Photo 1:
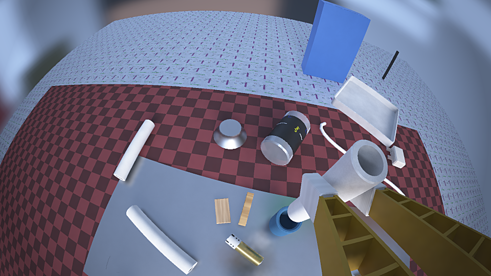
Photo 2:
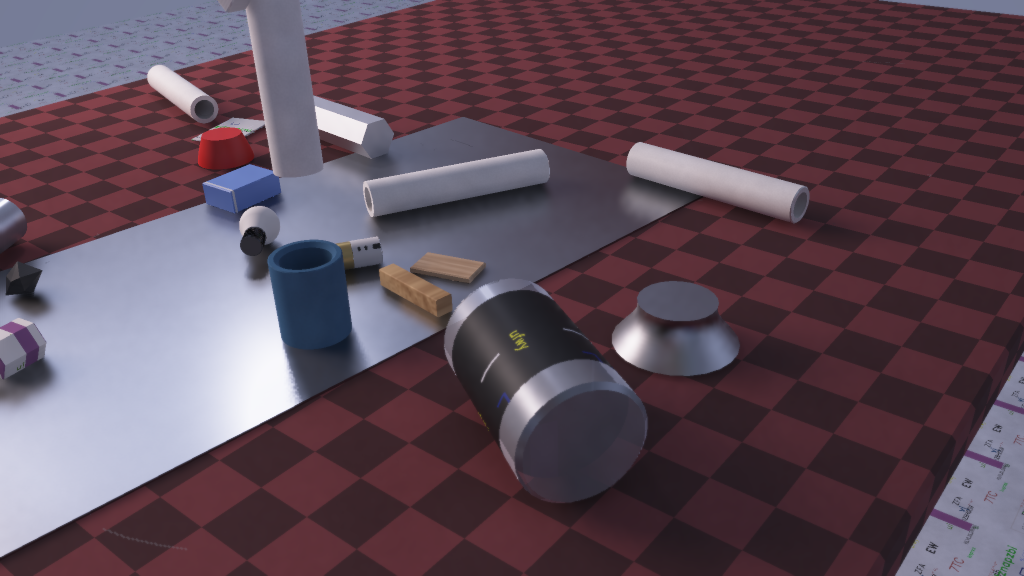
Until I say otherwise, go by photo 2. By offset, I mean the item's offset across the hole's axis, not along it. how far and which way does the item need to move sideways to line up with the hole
3 mm left

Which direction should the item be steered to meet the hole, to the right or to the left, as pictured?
It should be steered to the left.

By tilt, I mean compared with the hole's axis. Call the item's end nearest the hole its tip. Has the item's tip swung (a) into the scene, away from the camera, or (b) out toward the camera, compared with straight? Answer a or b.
b

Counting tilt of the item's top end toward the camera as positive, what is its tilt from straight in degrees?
-5°

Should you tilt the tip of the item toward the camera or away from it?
away

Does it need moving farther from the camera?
No.

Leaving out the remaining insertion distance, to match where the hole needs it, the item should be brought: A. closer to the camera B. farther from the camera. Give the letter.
A

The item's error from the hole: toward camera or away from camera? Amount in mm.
Away from camera, 3 mm.
